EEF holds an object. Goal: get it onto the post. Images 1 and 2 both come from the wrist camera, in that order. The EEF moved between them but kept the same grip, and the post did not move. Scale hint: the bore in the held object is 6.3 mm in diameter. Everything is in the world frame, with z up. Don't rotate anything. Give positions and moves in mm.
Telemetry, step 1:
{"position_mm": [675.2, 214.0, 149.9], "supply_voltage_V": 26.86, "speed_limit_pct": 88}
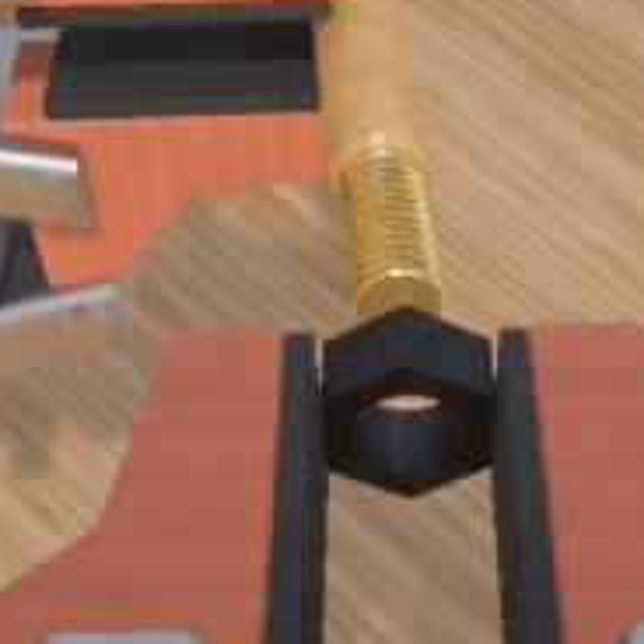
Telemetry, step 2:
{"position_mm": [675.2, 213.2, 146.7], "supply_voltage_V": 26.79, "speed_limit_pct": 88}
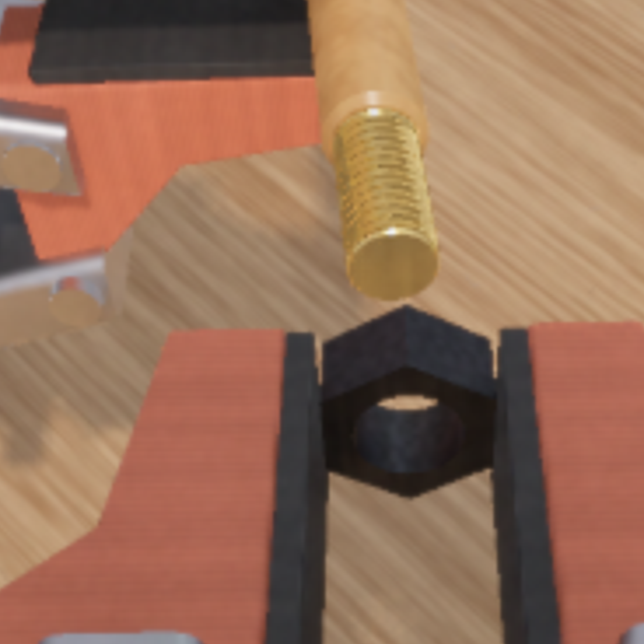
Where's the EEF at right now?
[675.2, 213.2, 146.7]
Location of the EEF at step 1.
[675.2, 214.0, 149.9]
